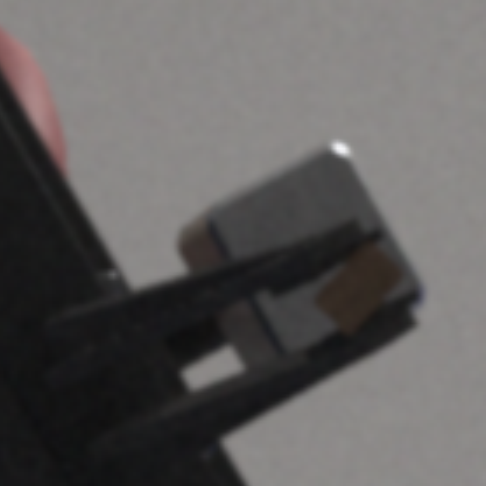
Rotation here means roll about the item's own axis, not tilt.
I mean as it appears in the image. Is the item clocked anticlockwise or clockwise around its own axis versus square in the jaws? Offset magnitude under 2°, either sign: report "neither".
anticlockwise

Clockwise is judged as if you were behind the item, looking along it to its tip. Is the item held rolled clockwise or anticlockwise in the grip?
clockwise

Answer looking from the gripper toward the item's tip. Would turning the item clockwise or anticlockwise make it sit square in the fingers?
anticlockwise
